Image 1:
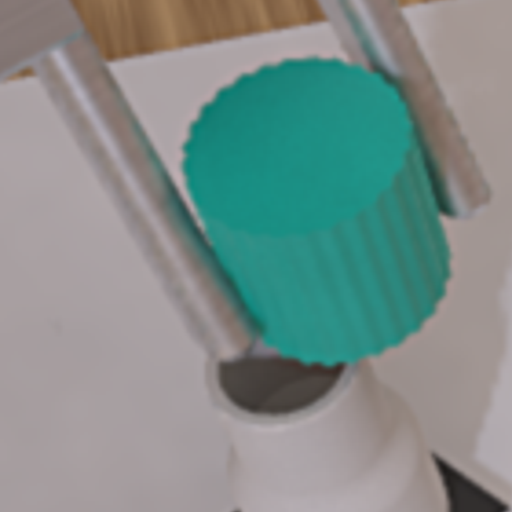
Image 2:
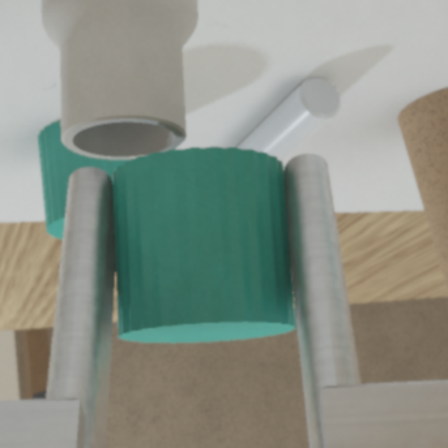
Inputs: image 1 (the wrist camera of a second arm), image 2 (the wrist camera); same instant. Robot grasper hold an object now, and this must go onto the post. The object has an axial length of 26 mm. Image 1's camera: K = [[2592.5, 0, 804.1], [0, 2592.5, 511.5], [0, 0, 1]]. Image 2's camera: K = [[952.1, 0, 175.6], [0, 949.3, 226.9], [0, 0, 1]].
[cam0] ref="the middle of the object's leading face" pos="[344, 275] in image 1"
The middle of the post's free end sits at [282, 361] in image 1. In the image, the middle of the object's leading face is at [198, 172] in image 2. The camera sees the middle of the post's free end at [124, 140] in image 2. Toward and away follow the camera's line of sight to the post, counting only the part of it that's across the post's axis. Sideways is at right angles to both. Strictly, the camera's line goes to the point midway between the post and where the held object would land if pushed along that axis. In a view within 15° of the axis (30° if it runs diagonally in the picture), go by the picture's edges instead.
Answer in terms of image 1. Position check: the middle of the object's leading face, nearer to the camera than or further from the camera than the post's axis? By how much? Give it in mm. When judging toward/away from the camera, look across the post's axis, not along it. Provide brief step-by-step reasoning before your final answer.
Image 1: leading end at [344, 275], post at [282, 361]
Image 2: leading end at [198, 172], post at [124, 140]
Let g be the gap along the axis, d the offset away from image 1's camera, and s the offset to the right in image 1
s ≈ 11.6 mm
In image 1 it looks 7.0 mm out along the axis: 0.64 g + 0.77 d - 0.02 s = 7.0
In image 2 it looks 5.5 mm out along the axis: 0.94 g - 0.34 d + 0.03 s = 5.5
Solving: g = 6.8 mm, d = 3.7 mm
So: 3.7 mm further
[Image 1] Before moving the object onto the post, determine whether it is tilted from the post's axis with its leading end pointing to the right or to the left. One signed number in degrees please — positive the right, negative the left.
-1
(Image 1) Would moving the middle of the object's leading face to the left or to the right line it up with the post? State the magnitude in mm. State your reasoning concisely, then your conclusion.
Leading end at [344, 275], post at [282, 361]
Gap along the axis ≈ 6.9 mm
Pushed straight on, it lands at [357, 307]
Its miss has a component of 89.8 px to the right
Scale that way ≈ 7.75 px/mm
Offset = 89.8 / 7.75 = 11.6 mm
So: 11.6 mm left
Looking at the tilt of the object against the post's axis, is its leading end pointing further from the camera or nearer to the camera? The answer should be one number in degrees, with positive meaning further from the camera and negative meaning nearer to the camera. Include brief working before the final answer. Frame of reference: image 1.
If it were straight, the object would be seen about 41° from end-on
It's seen about 39° from end-on
Its tail end leans 41 - 39 = 2° nearer to the camera, so its leading end points further from the camera
So: 2
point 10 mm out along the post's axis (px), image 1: [261, 315]
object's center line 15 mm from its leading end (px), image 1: [317, 203]
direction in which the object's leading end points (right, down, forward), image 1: [0.07, 0.52, 0.85]
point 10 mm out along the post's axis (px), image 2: [125, 197]
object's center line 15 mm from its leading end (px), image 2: [202, 262]
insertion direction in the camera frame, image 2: [-0.04, -0.97, 0.25]
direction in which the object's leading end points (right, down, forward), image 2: [-0.05, -0.98, 0.22]
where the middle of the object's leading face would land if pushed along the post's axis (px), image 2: [195, 132]
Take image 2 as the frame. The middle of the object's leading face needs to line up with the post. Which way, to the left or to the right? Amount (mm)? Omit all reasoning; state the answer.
12.0 mm left
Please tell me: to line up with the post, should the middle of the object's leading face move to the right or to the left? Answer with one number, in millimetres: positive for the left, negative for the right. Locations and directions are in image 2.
12.0
